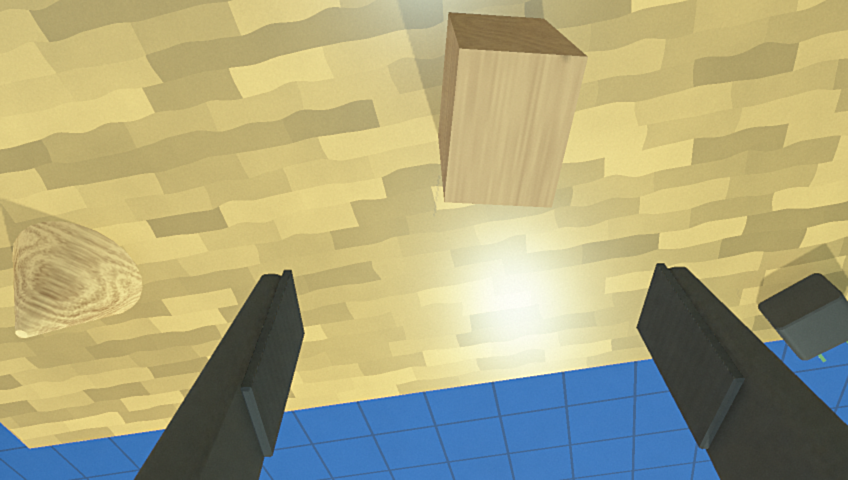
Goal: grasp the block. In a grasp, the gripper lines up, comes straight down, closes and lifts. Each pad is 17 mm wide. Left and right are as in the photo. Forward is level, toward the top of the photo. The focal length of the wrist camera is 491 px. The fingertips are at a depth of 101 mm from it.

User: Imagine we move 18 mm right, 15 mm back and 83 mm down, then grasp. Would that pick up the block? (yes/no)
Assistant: no

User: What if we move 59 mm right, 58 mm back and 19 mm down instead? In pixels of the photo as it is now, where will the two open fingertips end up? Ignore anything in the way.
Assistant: [533, 403] and [766, 399]
